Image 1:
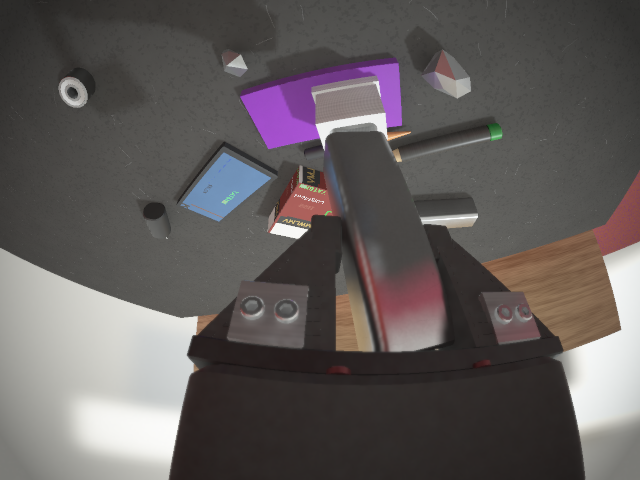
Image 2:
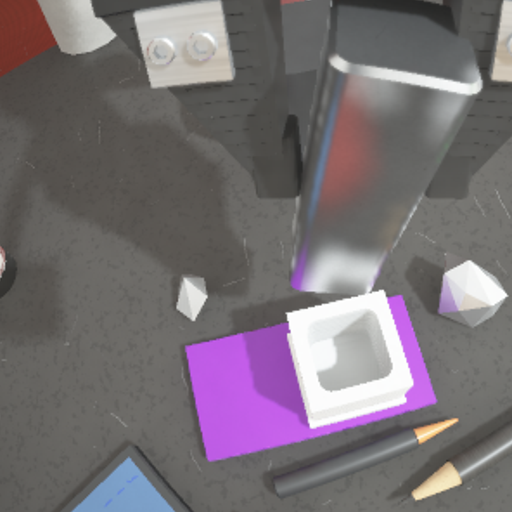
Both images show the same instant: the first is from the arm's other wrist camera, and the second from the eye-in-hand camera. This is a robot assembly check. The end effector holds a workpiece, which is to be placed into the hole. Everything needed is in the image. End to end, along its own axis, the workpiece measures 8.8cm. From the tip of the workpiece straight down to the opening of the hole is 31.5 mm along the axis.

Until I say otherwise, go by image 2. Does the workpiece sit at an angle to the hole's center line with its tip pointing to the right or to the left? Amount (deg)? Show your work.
Tip at (331, 256)
50 mm back along its center line: (362, 160)
If it were straight, that would be at (334, 162)
The difference has a component of 27.3 px to the right
At about 4.3 px/mm, that's 27.3 / 4.3 = 6.3 mm
Its rear end leans asin(6.3 / 50) = 7° that way, so its tip points to the left
Final answer: Left, 7°
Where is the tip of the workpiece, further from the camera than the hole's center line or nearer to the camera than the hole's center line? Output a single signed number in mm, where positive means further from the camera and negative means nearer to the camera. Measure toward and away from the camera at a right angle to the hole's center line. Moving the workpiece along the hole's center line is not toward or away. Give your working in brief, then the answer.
Image 2: tip at (331, 256), hole at (349, 349)
Image 1: tip at (352, 152), hole at (355, 143)
Let g be the gap along the axis, d the offset away from image 2's camera, and s the offset to the right in image 2
s ≈ -9.1 mm
In image 2 it looks 28.0 mm out along the axis: 0.26 g + 0.96 d + 0.1 s = 28.0
In image 1 it looks 4.1 mm out along the axis: 0.68 g - 0.7 d + 0.23 s = 4.1
Solving: g = 31.4 mm, d = 21.6 mm
Final answer: 21.6
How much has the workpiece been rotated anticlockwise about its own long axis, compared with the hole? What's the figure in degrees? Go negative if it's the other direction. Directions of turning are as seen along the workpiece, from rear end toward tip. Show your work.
Across its tip, its midline runs from (294, 253) to (367, 260)
Matched to the hole, that would run from (294, 262) to (366, 250)
So it's rolled about 16° clockwise
Final answer: -16
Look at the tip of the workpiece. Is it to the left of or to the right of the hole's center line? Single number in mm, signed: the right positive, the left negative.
-9.1
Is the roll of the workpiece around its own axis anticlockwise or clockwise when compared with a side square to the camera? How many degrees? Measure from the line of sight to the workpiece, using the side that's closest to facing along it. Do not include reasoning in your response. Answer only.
Anticlockwise, 14°
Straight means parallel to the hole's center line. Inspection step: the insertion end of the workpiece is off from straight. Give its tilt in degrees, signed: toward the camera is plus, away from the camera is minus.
2°
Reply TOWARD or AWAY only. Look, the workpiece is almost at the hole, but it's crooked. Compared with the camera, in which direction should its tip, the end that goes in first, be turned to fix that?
AWAY
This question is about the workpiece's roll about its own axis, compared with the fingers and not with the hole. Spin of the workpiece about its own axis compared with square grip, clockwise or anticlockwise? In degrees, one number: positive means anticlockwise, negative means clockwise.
0
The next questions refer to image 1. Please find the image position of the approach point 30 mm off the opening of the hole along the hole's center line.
(360, 181)
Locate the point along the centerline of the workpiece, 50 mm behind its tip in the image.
(382, 250)
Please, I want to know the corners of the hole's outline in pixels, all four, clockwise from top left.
(327, 129), (376, 121), (380, 155), (336, 162)
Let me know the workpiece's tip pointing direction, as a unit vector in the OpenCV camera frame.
[-0.15, -0.87, 0.48]
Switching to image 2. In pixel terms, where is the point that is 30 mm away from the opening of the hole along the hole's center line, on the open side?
(353, 324)
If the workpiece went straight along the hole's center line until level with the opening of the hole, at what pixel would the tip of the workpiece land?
(330, 292)
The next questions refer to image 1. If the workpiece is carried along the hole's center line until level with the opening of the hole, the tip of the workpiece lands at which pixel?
(346, 112)
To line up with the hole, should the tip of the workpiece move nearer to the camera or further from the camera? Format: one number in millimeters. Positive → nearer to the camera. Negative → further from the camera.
-23.4
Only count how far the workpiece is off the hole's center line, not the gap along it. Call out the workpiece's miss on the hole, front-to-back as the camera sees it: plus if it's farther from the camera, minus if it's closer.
-23.4 mm
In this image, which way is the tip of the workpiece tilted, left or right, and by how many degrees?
Left, 8 degrees
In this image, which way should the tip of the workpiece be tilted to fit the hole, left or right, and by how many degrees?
Right, 8 degrees
